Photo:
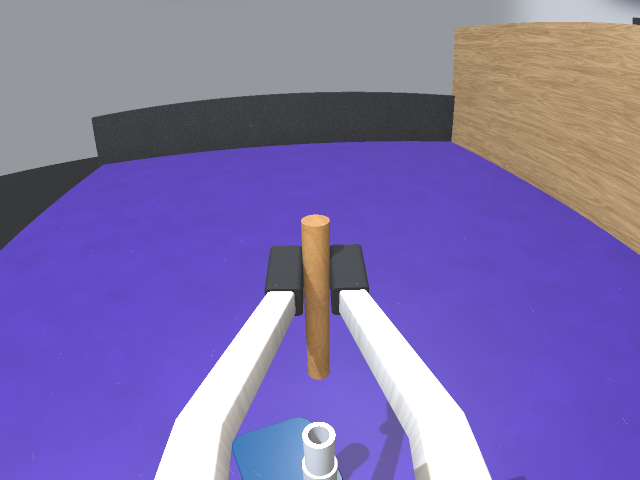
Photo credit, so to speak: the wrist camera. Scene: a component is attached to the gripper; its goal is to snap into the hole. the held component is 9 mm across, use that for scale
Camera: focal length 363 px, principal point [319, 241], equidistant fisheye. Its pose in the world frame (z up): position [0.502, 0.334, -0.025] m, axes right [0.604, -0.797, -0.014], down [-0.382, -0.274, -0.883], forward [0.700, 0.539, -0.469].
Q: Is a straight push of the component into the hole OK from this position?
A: Yes. It's lined up and straight, so guide it straight in.
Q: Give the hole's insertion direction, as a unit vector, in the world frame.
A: [0.00, 0.00, -1.00]
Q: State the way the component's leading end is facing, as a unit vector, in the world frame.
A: [0.00, 0.00, -1.00]
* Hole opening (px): [318, 434]
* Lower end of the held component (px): [318, 371]
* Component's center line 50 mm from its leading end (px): [316, 271]
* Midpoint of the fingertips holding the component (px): [316, 259]
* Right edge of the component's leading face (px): [329, 371]
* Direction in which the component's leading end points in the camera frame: [0.01, 0.88, 0.47]
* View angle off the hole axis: 31°
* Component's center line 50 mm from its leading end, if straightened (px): [316, 271]
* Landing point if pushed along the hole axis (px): [320, 434]
